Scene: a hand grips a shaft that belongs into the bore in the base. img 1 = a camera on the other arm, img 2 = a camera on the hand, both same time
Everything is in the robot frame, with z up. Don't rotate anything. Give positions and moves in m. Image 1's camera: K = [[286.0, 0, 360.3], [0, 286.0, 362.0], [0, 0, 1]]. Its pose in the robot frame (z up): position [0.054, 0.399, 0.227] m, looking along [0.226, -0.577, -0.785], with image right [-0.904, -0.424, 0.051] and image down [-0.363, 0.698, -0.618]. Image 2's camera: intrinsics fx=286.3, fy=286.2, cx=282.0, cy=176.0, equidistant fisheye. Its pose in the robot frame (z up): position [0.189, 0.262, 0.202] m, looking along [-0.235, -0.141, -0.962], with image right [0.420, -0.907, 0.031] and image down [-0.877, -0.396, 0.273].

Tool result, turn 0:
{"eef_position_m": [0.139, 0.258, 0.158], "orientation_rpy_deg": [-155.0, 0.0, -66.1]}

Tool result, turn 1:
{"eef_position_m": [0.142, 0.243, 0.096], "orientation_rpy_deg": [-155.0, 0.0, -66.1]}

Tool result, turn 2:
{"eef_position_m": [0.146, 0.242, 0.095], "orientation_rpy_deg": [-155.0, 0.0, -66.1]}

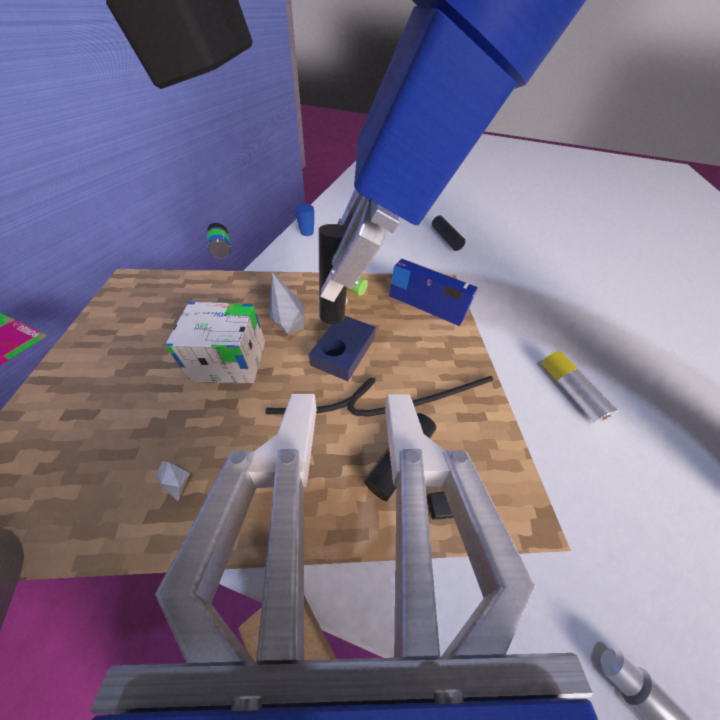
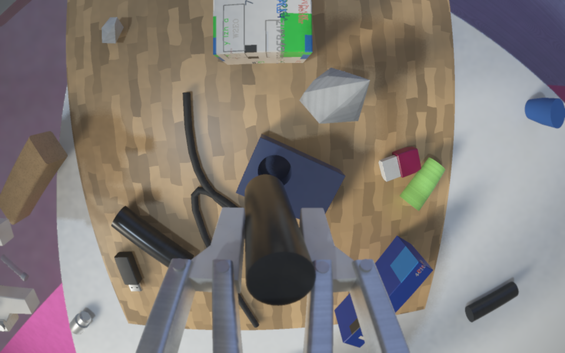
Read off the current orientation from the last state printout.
[-155.0, 0.0, -66.1]
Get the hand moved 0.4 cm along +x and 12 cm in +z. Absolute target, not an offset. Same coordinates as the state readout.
[0.150, 0.242, 0.215]
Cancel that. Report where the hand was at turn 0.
[0.139, 0.258, 0.158]
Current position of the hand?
[0.146, 0.242, 0.095]
